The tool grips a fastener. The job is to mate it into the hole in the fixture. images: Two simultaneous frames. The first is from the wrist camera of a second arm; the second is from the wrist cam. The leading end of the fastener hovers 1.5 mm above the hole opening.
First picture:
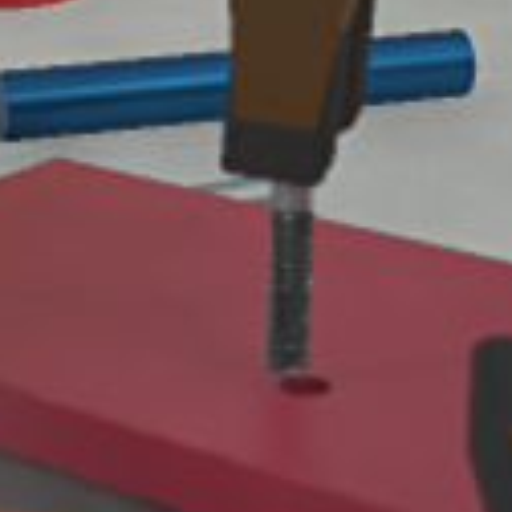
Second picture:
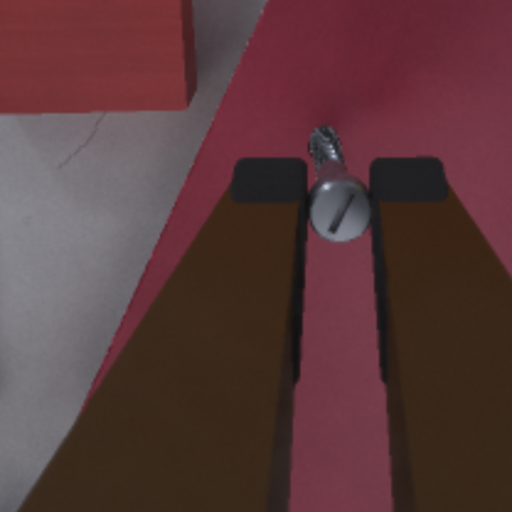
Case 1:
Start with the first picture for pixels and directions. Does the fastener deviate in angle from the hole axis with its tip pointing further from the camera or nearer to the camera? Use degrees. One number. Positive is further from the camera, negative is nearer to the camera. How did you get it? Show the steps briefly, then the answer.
If it were straight, the fastener would be seen about 68° from end-on
It's seen about 72° from end-on
Its back end leans 72 - 68 = 4° further from the camera, so its tip points nearer to the camera
So: -4
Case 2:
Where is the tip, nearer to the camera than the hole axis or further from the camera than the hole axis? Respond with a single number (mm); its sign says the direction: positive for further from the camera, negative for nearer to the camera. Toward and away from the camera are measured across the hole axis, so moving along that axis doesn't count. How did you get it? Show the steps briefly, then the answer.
The first picture: tip at [285, 368], hole at [304, 386]
The second picture: tip at [323, 138], hole at [324, 147]
Let g be the gap along the axis, d the offset away from the first picture's camera, and s the offset to the right in the first picture
s ≈ -1.7 mm
In the first picture it looks 1.5 mm out along the axis: 0.92 g + 0.38 d = 1.5
In the second picture it looks -0.2 mm across the axis (right is positive): 0.98 d + 0.21 s = -0.2
Solving: g = 1.6 mm, d = 0.2 mm
So: 0.2
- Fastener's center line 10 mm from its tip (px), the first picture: [290, 258]
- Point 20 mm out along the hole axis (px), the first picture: [308, 168]
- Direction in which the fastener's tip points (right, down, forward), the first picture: [-0.02, 0.98, 0.21]
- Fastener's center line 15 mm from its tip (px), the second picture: [332, 175]
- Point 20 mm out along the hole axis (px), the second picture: [322, 195]
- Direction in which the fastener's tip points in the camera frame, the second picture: [-0.06, -0.24, 0.97]
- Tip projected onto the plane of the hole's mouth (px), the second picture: [323, 135]
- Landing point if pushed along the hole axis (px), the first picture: [285, 384]
